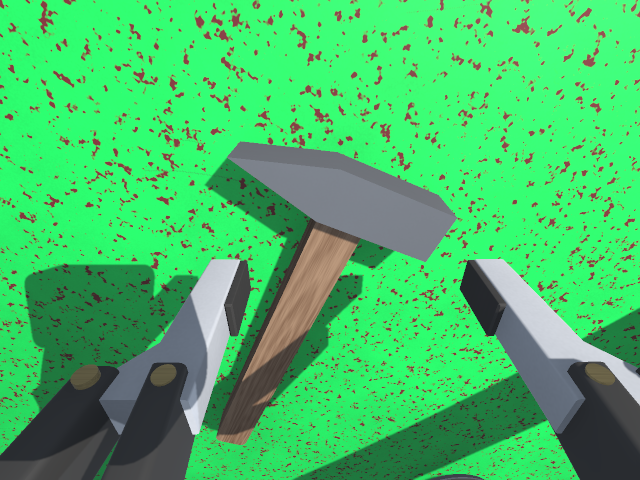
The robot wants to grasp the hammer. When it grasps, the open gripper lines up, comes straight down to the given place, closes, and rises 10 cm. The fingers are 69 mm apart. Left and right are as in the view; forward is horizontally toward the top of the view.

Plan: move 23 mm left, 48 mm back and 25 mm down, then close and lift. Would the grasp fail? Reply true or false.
true

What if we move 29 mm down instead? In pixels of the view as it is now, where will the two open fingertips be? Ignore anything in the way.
(262, 231) and (435, 231)

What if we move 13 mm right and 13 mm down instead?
(292, 252) and (484, 252)

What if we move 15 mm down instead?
(257, 250) and (447, 249)

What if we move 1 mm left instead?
(246, 274) and (460, 274)
